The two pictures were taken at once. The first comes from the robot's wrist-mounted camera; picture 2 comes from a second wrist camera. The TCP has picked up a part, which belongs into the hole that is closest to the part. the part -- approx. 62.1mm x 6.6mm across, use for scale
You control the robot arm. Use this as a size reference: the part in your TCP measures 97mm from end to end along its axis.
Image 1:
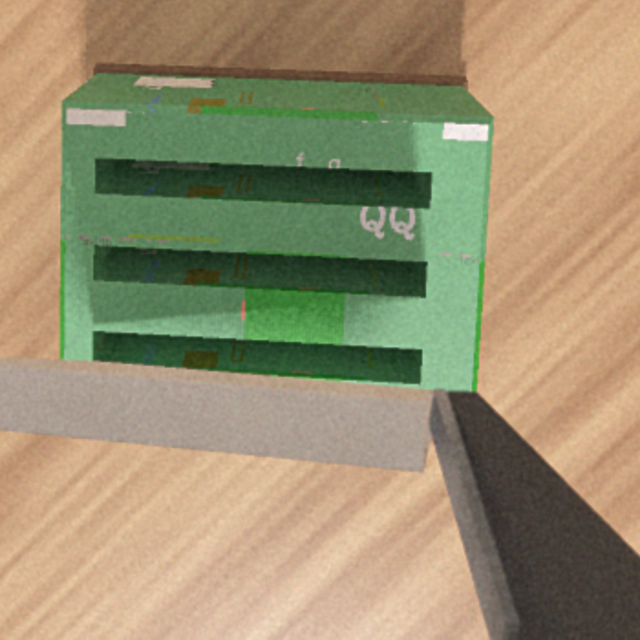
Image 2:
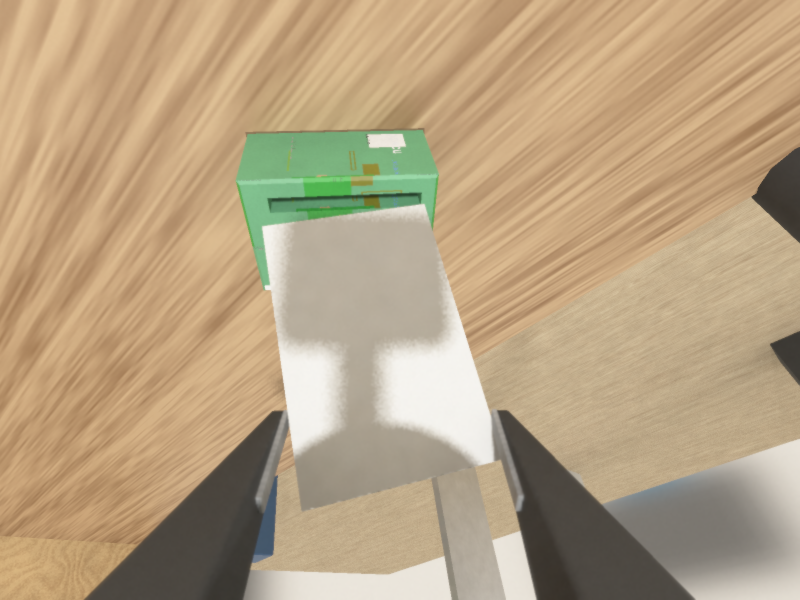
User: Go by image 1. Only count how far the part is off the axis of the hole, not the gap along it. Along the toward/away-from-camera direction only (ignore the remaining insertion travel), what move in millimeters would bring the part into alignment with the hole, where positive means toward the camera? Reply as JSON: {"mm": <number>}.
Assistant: {"mm": 1.4}
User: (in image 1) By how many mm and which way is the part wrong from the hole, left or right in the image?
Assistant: 0.8 mm right
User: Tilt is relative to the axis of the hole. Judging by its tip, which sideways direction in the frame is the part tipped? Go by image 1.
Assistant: Right
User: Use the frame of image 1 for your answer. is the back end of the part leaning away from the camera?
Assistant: no
